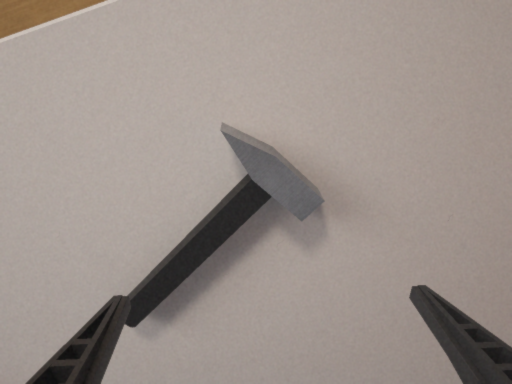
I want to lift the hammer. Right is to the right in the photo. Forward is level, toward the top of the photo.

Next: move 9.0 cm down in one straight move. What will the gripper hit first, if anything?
Nothing
